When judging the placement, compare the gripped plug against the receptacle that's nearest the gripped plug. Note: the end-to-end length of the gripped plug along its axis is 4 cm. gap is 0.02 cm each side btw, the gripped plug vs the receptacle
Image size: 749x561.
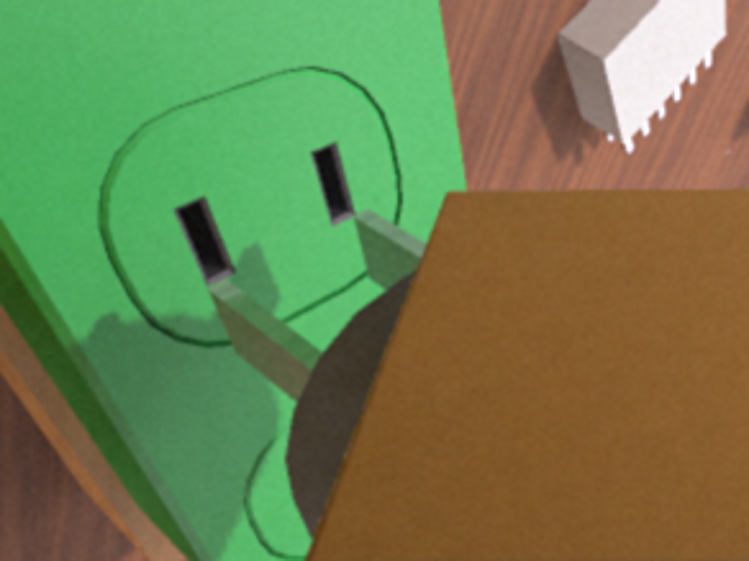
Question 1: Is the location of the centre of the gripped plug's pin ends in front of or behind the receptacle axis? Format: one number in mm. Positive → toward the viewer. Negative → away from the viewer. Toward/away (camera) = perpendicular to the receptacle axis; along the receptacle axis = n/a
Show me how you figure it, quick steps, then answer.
Tip at (300, 277), receptacle at (273, 212)
Gap along the axis ≈ 9.8 mm
Pushed straight in, it lands at (235, 234)
Its miss has a component of 20.0 px toward the viewer
Scale that way ≈ 10.58 px/mm
Offset = 20.0 / 10.58 = 1.9 mm
Final answer: 1.9
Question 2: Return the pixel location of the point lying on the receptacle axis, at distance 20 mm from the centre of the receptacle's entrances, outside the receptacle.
(420, 300)
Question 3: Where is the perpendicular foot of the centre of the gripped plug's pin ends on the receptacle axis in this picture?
(340, 252)
